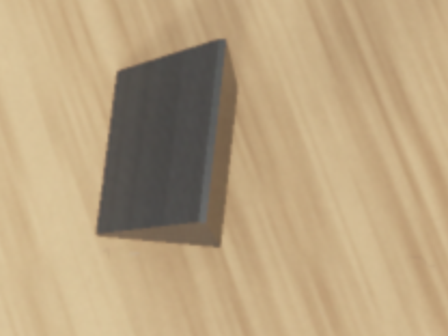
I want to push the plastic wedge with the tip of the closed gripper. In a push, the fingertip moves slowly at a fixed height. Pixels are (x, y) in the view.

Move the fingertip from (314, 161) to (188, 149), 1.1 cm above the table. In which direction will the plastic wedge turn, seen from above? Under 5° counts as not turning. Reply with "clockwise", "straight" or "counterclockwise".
straight

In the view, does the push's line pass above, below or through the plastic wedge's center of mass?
Through it

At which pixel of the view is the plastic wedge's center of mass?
(179, 150)

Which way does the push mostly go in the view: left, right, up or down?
left
